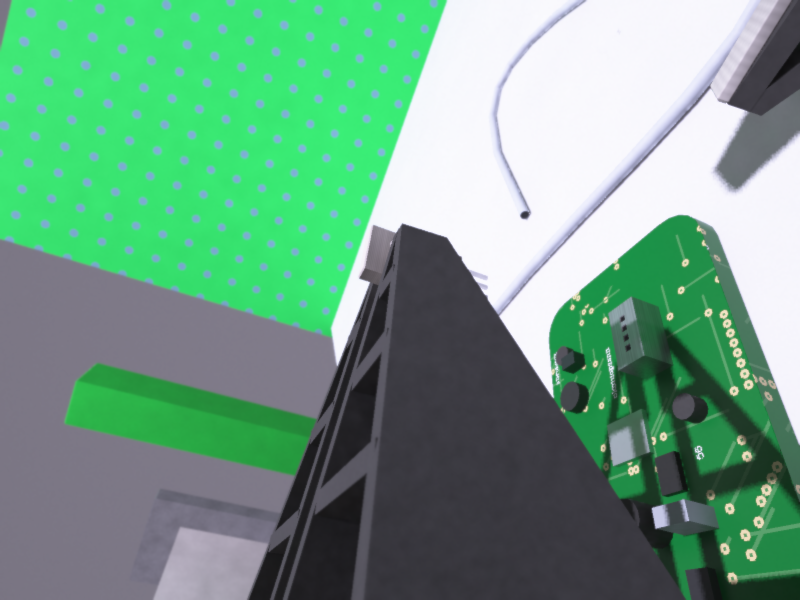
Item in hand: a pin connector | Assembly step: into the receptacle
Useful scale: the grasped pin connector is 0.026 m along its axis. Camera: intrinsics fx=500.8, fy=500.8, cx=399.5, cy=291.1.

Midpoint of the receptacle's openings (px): [625, 332]
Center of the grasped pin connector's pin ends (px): [487, 292]
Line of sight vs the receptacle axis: 52°
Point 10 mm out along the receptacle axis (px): [587, 319]
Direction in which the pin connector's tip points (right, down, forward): [0.92, 0.31, 0.24]
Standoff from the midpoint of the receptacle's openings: 34.2 mm
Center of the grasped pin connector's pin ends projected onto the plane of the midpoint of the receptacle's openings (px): [624, 340]

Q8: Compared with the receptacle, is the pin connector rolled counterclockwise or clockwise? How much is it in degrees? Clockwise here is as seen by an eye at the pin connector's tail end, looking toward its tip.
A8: 0°

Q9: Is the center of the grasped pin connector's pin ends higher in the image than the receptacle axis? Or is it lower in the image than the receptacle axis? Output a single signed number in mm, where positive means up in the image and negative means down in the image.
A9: -1.6

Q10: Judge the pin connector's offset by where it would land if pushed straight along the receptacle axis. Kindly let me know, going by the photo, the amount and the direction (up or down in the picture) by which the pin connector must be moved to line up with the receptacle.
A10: Up, 1.6 mm

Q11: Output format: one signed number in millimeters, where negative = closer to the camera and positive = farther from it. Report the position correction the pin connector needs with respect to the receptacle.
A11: 0.7

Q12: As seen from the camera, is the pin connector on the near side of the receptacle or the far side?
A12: near
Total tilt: 0°
